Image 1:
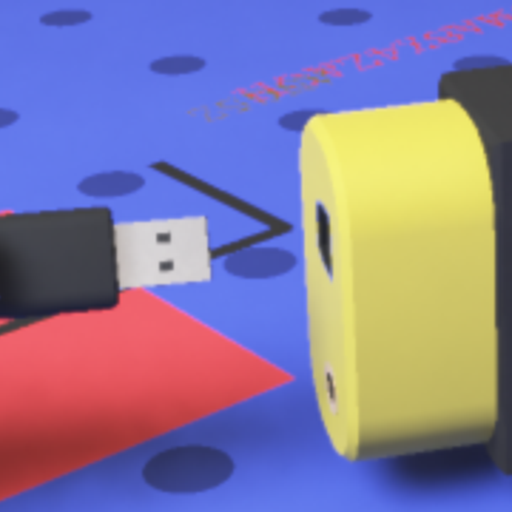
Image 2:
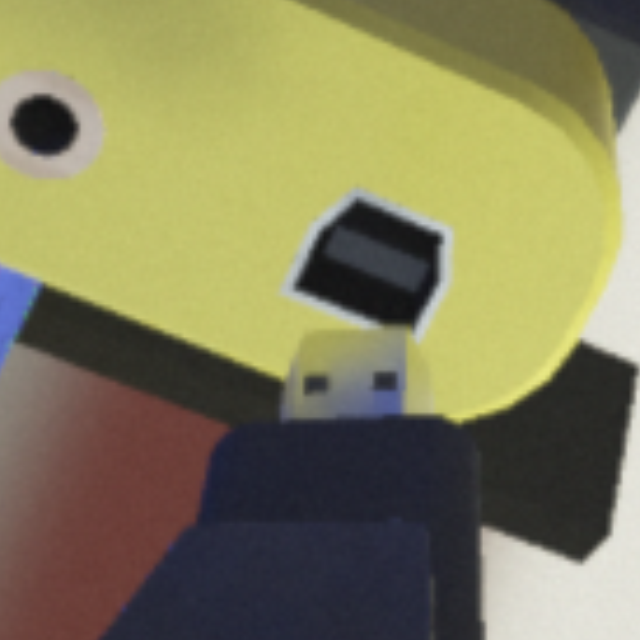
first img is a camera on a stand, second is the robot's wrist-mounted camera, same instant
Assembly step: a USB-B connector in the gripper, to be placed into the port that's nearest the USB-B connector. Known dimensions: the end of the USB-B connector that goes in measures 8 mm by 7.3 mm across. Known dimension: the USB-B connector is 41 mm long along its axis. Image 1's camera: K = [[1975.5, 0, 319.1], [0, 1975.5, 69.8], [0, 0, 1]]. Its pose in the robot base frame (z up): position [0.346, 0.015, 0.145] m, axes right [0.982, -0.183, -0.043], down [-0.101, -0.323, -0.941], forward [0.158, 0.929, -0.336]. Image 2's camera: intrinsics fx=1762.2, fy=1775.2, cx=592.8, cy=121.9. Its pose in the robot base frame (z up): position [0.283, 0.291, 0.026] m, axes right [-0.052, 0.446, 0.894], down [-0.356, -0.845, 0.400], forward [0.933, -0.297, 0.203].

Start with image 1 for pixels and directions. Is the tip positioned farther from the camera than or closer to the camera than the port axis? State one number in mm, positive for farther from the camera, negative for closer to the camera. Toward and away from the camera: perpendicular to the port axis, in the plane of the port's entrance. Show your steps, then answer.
Image 1: tip at [206, 249], port at [324, 236]
Image 2: tip at [360, 384], port at [375, 264]
Let g be the gap along the axis, d the offset away from image 1's camera, and s the offset downward in image 1
s ≈ -0.3 mm
In image 1 it looks 15.1 mm out along the axis: 0.98 g + 0.18 d = 15.1
In image 2 it looks 6.6 mm out along the axis: 0.46 g - 0.88 d + 0.14 s = 6.6
Solving: g = 15.3 mm, d = 0.5 mm
So: 0.5
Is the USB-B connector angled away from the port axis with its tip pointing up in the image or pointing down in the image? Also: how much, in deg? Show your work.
Tip at [206, 249]
20 mm back along its center line: [48, 263]
If it were straight, that would be at [49, 270]
The difference has a component of 6.6 px up in the image
At about 7.99 px/mm, that's 6.6 / 7.99 = 0.8 mm
Its rear end leans asin(0.8 / 20) = 2° that way, so its tip points down in the image
So: down, 2°
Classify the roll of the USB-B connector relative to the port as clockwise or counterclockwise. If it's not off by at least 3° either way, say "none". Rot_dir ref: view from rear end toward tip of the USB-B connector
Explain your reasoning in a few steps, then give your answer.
Across its tip, its midline runs from [203, 218] to [208, 281]
Matched to the port, that would run from [205, 220] to [206, 278]
So it's rolled about 27° counterclockwise
So: counterclockwise
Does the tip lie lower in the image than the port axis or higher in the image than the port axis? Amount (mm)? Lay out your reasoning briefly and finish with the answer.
Tip at [206, 249], port at [324, 236]
Gap along the axis ≈ 15.3 mm
Pushed straight in, it lands at [323, 234]
Its miss has a component of 2.3 px up in the image
Scale that way ≈ 7.79 px/mm
Offset = 2.3 / 7.79 = 0.3 mm
So: higher, 0.3 mm
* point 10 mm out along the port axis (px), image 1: [247, 246]
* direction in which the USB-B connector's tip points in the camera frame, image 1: [0.98, -0.07, 0.20]
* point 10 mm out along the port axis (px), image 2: [362, 344]
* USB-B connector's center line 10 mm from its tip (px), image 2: [351, 491]
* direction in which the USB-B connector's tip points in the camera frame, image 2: [-0.08, -0.40, 0.91]
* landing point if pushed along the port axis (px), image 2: [380, 257]
